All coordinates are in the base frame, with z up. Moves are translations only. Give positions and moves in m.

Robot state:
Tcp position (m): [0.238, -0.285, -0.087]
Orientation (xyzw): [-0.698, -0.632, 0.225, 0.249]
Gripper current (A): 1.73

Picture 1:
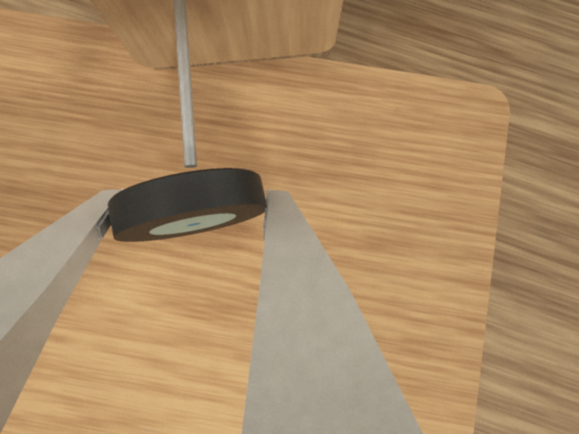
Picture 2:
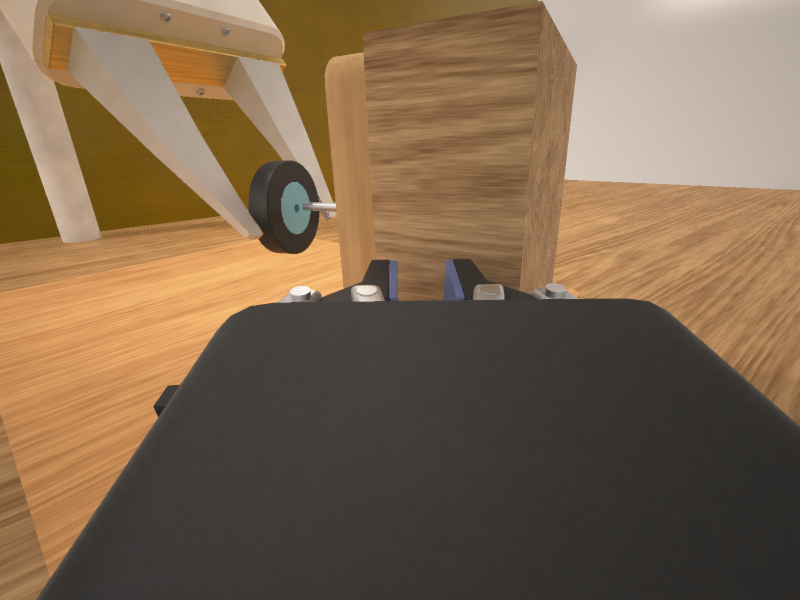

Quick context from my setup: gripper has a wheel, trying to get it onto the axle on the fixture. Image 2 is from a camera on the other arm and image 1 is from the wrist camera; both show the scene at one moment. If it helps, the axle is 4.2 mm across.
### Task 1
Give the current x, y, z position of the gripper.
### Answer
[0.238, -0.285, -0.087]
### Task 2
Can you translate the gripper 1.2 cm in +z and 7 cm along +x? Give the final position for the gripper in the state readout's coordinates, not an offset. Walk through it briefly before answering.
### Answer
Now at [0.238, -0.285, -0.087]
Move by [0.070, 0.000, 0.012]
x: 0.238 + 0.070 = 0.308
y: -0.285 + 0.000 = -0.285
z: -0.087 + 0.012 = -0.075
Answer: [0.308, -0.285, -0.075]
